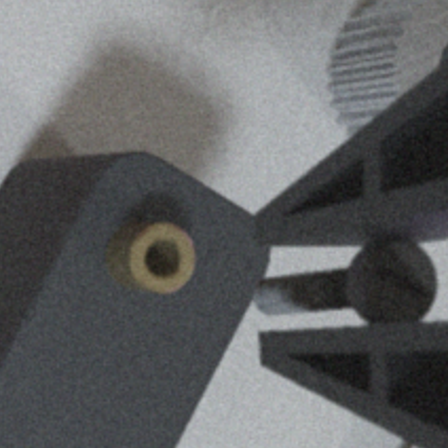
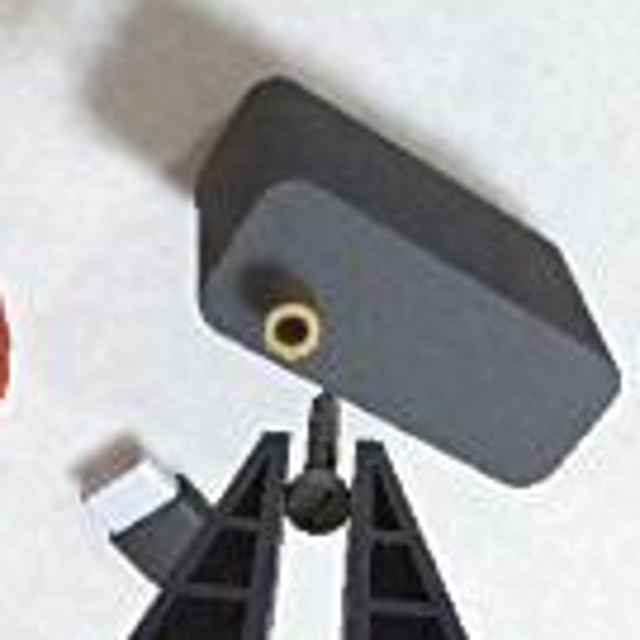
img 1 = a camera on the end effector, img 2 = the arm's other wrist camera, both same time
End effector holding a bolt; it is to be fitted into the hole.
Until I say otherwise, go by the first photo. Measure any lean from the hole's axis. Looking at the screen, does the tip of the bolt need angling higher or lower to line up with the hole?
Higher
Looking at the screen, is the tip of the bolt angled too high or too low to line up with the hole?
Too low
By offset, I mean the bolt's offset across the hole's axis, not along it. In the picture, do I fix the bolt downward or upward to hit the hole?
Fix it upward in the picture.
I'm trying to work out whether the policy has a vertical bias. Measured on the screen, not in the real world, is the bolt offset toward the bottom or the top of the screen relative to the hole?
Bottom
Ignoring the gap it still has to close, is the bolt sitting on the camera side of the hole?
No
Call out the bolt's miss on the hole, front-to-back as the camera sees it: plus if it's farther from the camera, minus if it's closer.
+2.2 mm
